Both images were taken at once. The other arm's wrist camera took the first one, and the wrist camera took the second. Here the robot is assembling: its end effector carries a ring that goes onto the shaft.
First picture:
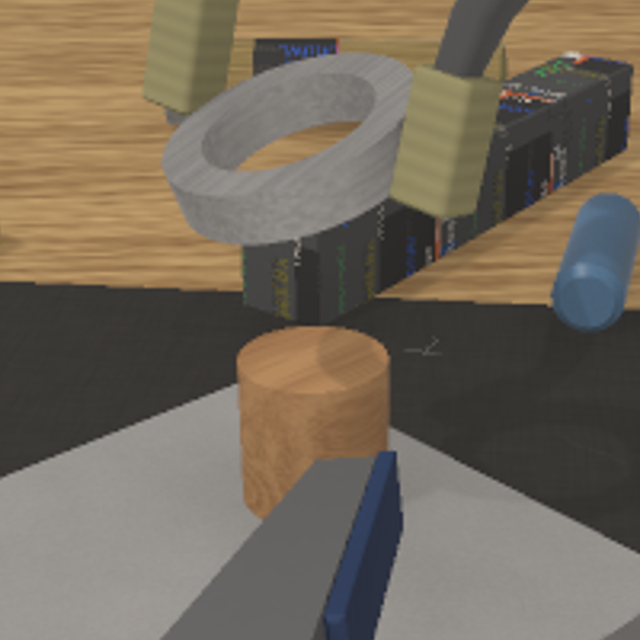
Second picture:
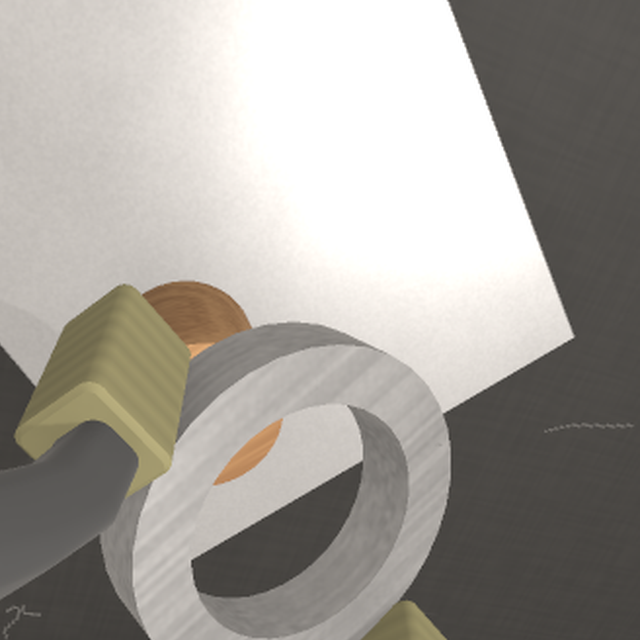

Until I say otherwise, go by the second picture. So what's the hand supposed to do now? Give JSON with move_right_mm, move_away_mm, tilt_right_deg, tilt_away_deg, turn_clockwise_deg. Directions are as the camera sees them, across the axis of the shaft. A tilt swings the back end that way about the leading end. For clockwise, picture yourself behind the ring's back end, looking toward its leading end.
{"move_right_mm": -4.5, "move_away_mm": 9.1, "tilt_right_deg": -20, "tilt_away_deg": 0, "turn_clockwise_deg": 0}
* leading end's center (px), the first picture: (307, 169)
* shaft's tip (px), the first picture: (313, 358)
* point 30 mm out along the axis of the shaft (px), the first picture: (309, 171)
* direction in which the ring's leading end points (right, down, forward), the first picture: [0.25, 0.76, 0.60]
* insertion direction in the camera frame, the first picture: [-0.04, 0.89, 0.46]
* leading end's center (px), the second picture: (265, 491)
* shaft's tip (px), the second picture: (203, 418)
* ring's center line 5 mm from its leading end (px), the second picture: (292, 513)
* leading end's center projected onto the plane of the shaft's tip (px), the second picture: (217, 352)
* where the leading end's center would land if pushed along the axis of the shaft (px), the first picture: (312, 389)
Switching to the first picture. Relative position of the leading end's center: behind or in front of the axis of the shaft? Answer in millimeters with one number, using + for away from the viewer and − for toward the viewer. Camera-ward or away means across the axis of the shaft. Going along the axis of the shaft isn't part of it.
-10.2
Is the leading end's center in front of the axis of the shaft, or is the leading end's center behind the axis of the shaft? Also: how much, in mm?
10.2 mm in front
